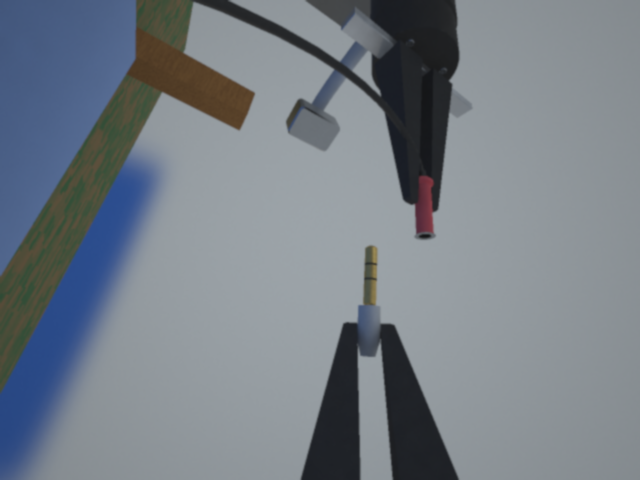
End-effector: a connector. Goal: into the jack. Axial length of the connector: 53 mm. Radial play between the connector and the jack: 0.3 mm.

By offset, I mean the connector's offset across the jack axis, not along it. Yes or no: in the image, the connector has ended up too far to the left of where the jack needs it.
Yes
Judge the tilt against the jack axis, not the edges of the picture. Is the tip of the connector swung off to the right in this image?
Yes.
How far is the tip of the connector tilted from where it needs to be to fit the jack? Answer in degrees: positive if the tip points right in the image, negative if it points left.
+1.6°
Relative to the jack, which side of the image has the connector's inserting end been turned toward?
Right
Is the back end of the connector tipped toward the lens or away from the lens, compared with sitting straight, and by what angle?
Away from the lens, 4.1°
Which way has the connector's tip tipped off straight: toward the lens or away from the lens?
Toward the lens, by 4.1°.
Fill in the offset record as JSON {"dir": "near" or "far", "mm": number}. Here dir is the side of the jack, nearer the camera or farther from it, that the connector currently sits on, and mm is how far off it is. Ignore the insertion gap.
{"dir": "near", "mm": 17}
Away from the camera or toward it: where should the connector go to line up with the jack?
Away from it
